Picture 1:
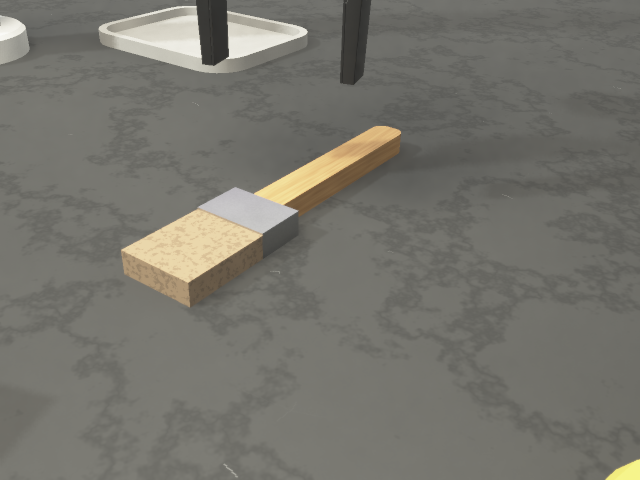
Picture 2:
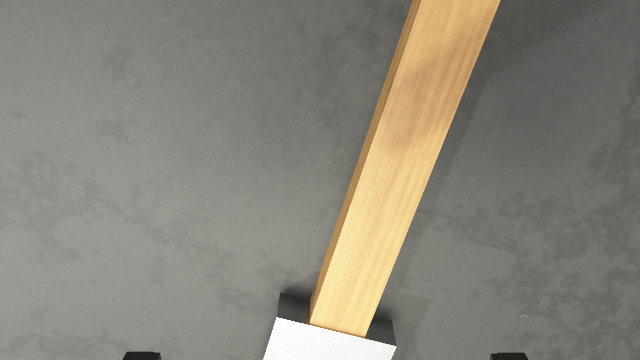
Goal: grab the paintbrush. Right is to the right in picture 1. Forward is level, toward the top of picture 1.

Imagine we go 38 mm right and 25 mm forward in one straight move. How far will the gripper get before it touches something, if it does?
All the way
